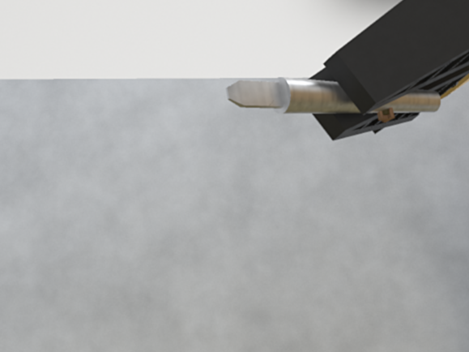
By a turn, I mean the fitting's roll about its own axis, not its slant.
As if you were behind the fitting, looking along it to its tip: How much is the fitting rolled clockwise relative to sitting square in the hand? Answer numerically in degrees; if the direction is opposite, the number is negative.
-12
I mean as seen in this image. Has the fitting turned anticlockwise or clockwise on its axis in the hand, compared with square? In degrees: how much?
clockwise, 12 deg
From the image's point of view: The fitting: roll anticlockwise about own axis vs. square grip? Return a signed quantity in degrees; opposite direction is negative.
-12
